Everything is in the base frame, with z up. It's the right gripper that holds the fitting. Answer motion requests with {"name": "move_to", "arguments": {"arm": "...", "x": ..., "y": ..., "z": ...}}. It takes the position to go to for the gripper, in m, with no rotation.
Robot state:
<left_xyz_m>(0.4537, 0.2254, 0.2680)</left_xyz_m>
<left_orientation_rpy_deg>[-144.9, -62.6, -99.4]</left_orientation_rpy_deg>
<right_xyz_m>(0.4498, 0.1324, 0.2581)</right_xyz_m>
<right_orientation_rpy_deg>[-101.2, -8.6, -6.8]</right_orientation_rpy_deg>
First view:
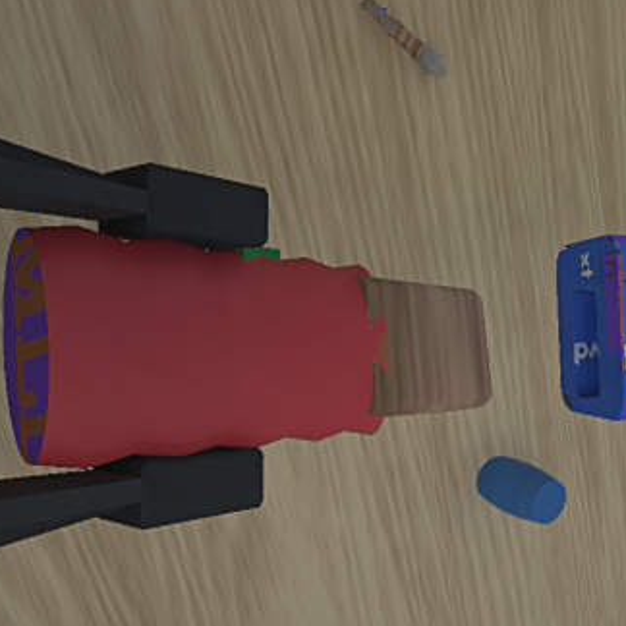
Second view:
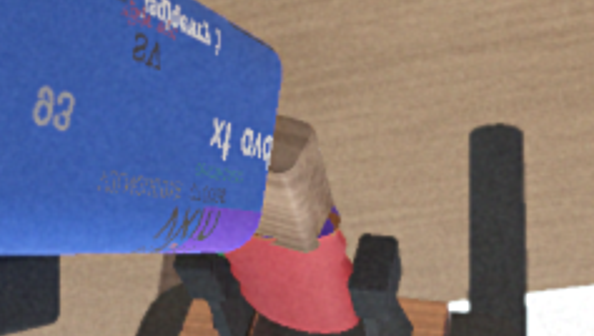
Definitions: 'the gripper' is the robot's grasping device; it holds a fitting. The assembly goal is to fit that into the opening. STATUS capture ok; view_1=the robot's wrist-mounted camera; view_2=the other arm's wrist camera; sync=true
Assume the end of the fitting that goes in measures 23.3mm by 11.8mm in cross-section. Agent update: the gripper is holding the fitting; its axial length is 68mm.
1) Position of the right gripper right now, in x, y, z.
(0.4498, 0.1324, 0.2581)
